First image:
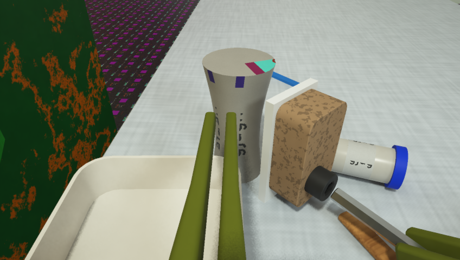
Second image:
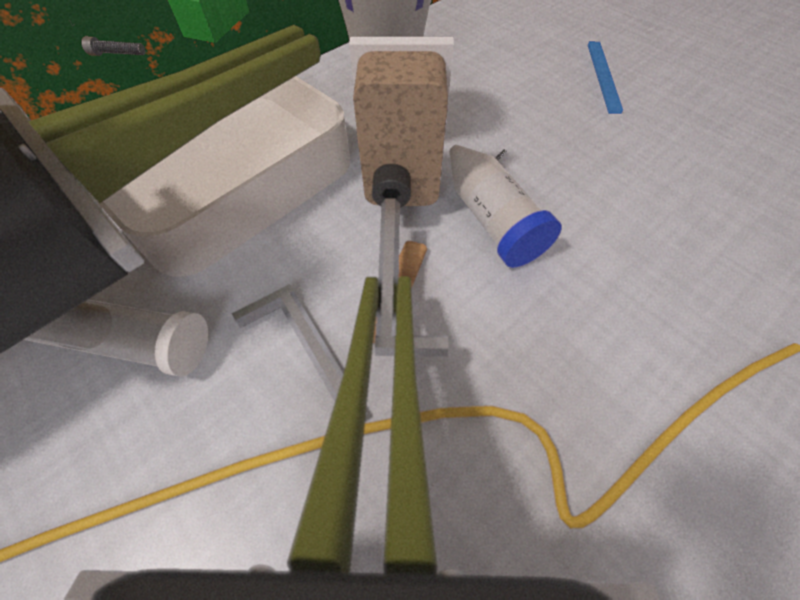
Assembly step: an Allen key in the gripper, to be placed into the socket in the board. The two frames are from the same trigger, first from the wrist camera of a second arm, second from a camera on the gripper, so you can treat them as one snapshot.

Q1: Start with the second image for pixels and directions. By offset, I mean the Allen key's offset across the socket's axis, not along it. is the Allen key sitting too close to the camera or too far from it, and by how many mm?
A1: too far from the camera, 1 mm
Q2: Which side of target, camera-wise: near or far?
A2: Far.
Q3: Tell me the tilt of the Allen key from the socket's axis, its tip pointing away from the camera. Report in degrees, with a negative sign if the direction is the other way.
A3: -7
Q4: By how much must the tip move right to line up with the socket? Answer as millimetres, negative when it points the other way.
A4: 0
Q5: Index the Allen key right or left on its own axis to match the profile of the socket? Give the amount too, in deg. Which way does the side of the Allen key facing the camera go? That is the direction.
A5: 0 degrees
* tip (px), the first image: (334, 193)
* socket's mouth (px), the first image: (329, 188)
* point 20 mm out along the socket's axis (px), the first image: (359, 206)
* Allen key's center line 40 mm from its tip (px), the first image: (395, 237)
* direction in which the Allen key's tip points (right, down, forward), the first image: [-0.68, -0.51, 0.52]
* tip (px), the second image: (390, 203)
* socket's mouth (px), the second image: (391, 195)
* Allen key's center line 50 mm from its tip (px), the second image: (387, 296)
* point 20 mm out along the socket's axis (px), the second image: (389, 227)
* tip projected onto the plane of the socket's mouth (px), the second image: (391, 197)
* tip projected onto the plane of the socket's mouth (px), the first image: (329, 190)
